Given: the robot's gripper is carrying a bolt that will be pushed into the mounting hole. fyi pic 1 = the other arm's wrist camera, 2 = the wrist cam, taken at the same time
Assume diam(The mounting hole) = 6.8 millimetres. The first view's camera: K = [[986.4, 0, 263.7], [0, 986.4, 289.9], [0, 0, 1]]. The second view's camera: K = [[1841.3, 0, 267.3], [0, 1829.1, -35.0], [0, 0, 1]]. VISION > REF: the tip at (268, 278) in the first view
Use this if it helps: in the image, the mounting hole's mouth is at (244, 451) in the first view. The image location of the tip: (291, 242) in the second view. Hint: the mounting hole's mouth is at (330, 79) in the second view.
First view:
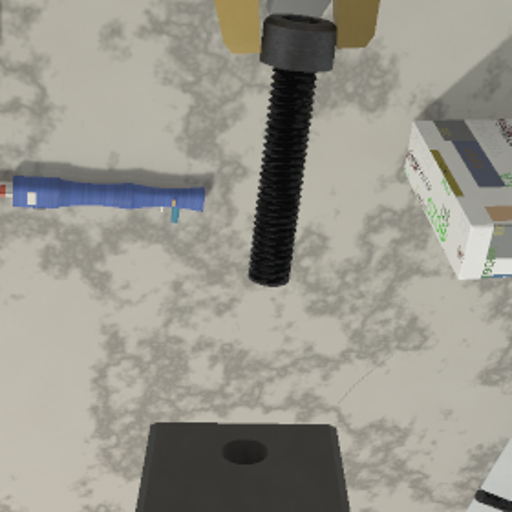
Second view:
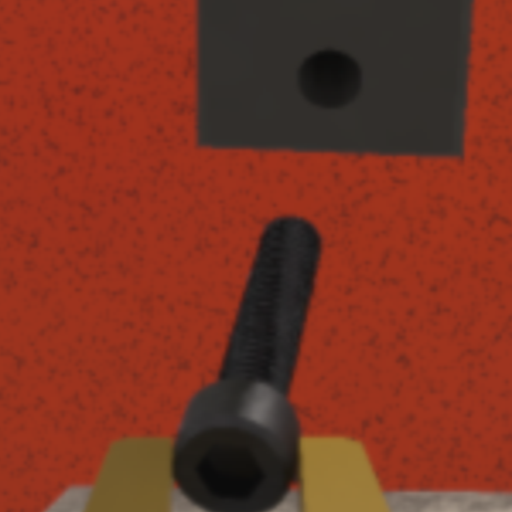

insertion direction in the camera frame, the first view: [-0.03, 0.92, 0.38]
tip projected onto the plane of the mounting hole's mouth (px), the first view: (263, 434)

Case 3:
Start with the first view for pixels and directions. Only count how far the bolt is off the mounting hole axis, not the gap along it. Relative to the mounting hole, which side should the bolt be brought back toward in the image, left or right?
Left

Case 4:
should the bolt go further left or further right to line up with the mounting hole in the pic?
further left
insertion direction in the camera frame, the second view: [0.05, -0.38, 0.92]
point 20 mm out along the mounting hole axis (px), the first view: (247, 324)

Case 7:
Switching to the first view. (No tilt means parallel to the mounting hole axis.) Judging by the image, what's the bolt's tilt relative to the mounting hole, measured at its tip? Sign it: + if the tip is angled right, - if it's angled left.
-5°
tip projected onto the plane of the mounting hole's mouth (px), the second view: (301, 120)
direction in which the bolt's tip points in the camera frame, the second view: [0.14, -0.35, 0.93]
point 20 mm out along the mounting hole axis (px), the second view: (324, 172)
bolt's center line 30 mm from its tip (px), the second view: (240, 433)
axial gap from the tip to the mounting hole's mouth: 24.7 mm

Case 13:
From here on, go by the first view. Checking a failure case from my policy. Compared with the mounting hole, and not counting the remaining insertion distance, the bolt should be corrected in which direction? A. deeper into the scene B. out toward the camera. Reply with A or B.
B

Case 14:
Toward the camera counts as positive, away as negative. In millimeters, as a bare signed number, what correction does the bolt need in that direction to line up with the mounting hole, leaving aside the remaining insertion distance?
4.9
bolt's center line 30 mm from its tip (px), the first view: (296, 60)
